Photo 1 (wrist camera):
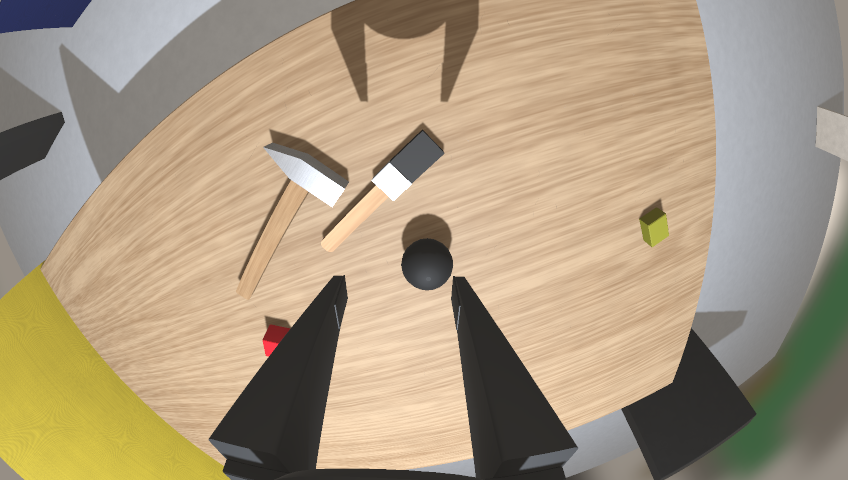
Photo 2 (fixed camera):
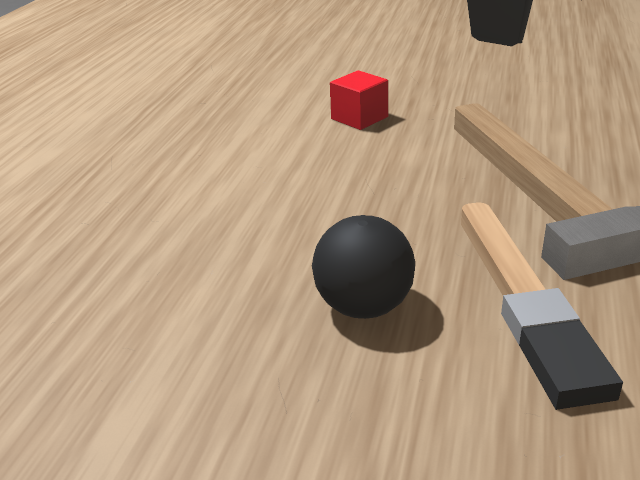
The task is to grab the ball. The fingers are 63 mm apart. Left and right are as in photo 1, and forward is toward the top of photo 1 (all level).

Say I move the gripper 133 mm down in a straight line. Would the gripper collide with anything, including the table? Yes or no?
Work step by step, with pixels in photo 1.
Path of the gripper's tip: [398, 287] to [403, 205]
Height above the table: 165 mm to 32 mm
Nothing is in the way.
Answer: No
